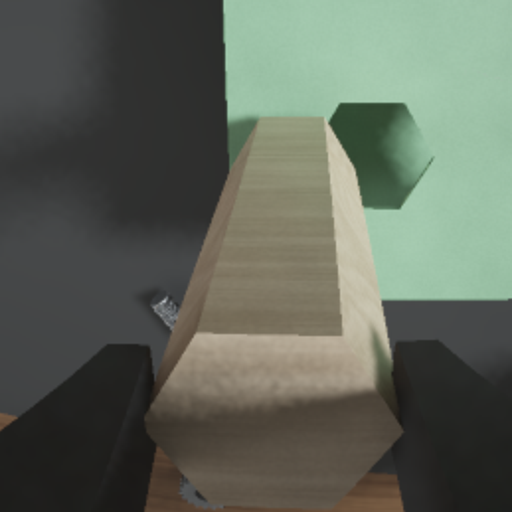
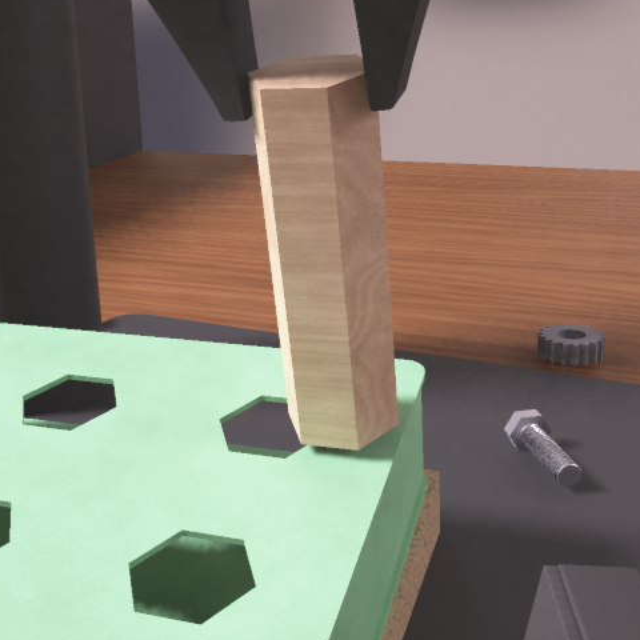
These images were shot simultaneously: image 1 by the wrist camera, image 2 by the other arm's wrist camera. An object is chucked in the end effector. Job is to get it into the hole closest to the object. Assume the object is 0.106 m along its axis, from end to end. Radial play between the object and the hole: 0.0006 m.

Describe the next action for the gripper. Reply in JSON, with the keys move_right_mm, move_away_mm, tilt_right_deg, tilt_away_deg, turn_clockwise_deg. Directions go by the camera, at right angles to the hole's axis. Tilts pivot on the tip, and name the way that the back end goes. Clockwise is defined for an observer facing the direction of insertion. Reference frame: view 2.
{"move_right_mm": -21.3, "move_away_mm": 4.8, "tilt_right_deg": 1, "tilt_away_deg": 0, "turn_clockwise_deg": 0}
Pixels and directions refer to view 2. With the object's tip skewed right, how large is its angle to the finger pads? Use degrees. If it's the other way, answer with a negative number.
-4
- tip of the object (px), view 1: (292, 169)
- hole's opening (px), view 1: (371, 157)
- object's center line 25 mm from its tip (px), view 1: (290, 202)
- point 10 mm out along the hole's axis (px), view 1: (373, 168)
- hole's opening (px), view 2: (272, 425)
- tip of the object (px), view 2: (342, 418)
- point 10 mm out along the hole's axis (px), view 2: (269, 398)
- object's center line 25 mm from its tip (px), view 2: (335, 346)
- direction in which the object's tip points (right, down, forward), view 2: [0.12, 0.88, 0.46]
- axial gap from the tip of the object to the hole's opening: 3.7 mm
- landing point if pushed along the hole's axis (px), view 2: (343, 428)
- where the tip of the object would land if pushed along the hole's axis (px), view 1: (293, 165)
